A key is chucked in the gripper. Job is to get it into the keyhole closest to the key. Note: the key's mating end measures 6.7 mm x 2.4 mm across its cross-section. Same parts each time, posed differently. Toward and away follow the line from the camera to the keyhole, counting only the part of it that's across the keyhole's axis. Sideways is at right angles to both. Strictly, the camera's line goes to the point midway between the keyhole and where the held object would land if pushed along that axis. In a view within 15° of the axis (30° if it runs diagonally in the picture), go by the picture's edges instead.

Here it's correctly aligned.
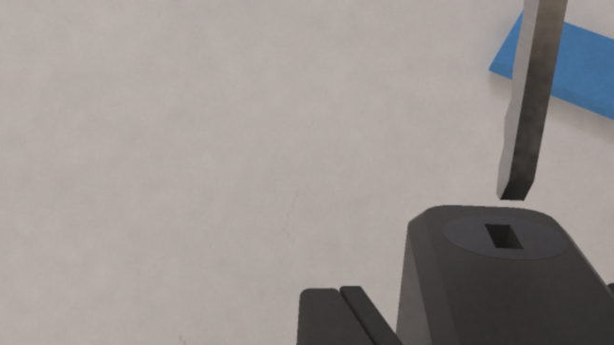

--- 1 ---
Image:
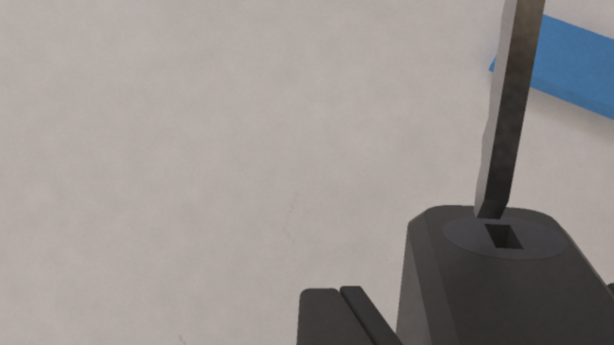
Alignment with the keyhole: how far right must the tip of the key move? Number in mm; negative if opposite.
2.0
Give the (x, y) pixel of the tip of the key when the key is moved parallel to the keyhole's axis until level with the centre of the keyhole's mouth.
[483, 236]

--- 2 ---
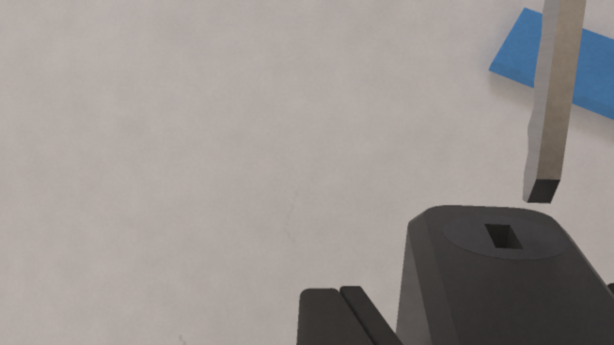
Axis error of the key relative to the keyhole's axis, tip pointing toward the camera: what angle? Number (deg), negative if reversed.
10.4
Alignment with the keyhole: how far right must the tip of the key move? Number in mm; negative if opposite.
-2.7
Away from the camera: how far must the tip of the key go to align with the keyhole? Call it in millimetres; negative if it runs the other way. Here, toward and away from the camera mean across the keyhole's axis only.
-4.0
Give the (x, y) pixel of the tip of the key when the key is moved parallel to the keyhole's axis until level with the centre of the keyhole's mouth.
[531, 227]

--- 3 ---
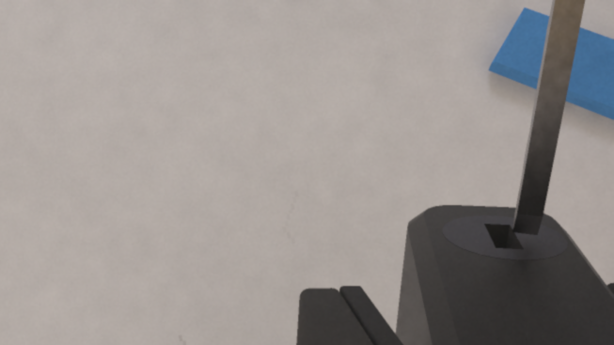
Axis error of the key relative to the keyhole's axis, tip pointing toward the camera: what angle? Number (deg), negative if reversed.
0.0
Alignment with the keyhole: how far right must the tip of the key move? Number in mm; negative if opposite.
-2.0
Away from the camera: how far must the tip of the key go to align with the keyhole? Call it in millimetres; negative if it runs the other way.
0.7
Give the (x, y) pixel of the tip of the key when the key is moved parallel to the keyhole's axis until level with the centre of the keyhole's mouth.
[522, 241]

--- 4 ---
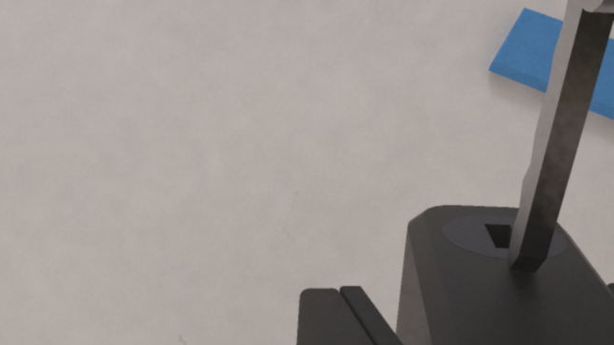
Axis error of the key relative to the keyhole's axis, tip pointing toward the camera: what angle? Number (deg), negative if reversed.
-5.8
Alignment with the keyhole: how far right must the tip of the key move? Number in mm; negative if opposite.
-2.2
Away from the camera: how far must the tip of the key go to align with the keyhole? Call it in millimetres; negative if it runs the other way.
8.1
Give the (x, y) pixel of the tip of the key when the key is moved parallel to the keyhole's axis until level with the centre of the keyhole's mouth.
[520, 268]

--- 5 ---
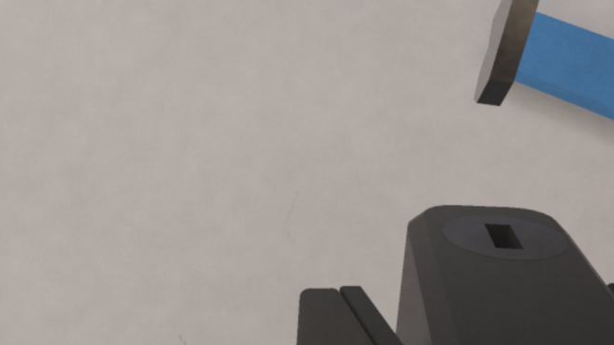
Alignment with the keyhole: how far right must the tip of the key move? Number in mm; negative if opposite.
3.8
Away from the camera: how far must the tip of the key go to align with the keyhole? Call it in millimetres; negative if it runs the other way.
-2.2
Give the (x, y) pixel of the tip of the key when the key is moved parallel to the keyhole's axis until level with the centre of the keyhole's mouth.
[468, 225]

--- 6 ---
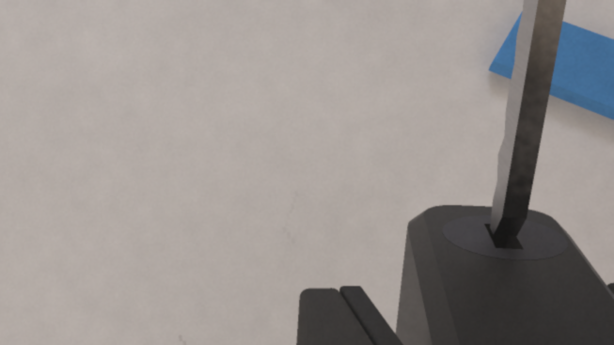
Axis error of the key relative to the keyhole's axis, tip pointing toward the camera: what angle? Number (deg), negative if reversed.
0.0
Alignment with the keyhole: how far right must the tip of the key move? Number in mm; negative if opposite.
0.0
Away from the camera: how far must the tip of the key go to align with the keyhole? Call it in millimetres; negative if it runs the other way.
-0.2
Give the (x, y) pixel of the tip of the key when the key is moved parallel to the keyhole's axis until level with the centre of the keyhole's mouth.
[502, 235]

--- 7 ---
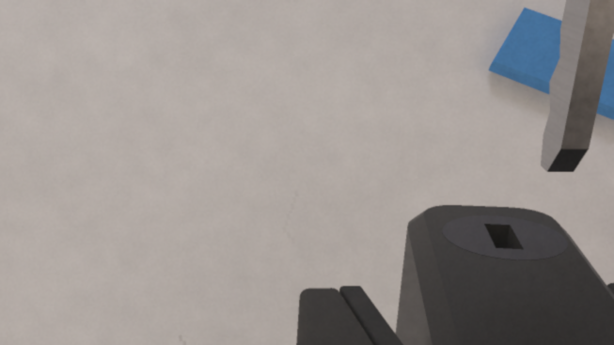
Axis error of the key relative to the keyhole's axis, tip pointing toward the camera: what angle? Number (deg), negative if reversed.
0.0
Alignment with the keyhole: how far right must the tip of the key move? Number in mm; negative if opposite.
-3.8
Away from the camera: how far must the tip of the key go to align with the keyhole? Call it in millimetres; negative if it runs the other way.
3.8
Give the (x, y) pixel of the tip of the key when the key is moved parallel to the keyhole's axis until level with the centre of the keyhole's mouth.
[539, 254]
